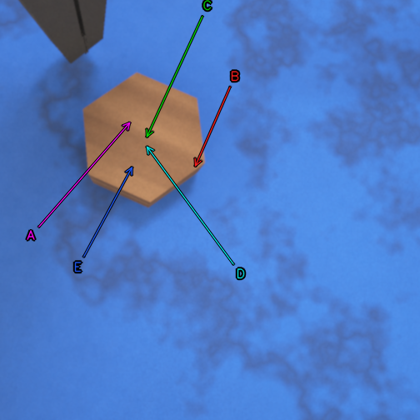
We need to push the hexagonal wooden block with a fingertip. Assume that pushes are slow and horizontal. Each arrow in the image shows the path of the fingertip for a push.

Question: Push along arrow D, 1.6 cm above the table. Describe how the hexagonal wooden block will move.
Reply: It slides along with almost no turn.
